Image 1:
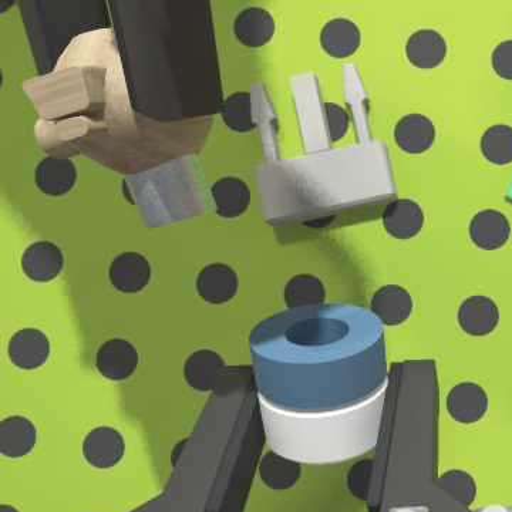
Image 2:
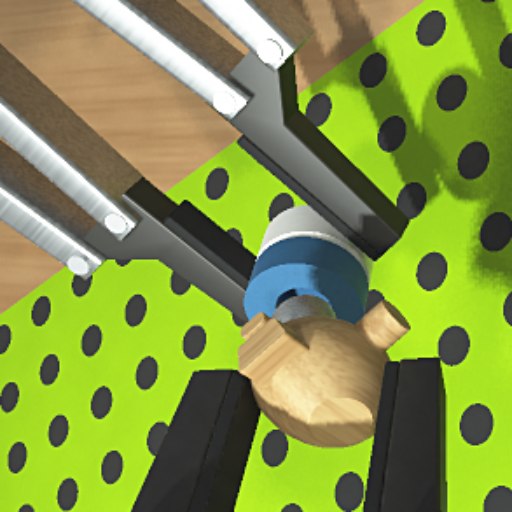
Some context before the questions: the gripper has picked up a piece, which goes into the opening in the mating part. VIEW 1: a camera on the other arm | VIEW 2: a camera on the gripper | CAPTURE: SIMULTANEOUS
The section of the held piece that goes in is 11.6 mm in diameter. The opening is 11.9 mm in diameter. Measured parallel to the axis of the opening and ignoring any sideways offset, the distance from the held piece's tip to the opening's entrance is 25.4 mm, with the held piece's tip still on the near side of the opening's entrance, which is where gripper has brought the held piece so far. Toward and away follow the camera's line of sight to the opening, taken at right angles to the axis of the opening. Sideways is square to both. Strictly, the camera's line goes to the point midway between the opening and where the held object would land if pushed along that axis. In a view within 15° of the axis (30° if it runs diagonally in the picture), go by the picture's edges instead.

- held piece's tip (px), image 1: [182, 219]
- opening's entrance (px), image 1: [317, 331]
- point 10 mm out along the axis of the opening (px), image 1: [311, 284]
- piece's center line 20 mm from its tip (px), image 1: [134, 99]
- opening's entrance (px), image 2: [304, 309]
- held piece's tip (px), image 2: [302, 319]
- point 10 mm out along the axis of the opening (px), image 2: [296, 340]
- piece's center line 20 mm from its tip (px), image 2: [327, 384]
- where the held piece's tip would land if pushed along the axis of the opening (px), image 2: [322, 240]
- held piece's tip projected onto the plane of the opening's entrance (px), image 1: [209, 352]
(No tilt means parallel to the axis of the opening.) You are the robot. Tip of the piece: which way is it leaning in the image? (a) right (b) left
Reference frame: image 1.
a
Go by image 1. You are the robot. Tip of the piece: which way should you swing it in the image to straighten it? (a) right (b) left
b
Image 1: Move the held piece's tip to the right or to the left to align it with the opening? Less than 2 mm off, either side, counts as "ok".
right
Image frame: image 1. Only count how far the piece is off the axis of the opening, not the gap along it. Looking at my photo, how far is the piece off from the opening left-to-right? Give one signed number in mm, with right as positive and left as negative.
-19.1 mm
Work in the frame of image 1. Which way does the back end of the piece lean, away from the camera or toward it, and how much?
Away from the camera, 18 degrees.
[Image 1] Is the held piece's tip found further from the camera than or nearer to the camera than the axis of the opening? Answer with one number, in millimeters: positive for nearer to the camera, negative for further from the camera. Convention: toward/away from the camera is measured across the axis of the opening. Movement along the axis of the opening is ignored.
2.2
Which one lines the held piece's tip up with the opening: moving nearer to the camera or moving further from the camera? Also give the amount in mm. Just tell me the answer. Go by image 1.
2.2 mm further
